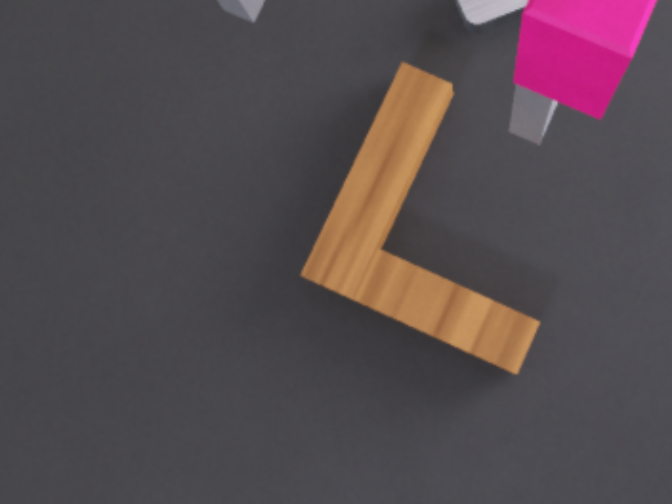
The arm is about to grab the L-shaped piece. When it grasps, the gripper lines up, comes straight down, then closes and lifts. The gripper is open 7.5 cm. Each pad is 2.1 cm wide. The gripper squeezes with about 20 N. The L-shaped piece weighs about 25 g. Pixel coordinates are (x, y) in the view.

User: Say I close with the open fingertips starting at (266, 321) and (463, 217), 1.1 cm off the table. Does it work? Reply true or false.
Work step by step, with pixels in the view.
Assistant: Way in: clear.
The fingers overlap it by 0.5 cm from their tips.
Width at the pads: 3.7 cm
Once gripped, the pads press on it about 20° from head-on.
Weight: about 25 g
Center of mass: (407, 236), 1.9 cm horizontally from the middle of where it's gripped
The pads can hold that.
Answer: true
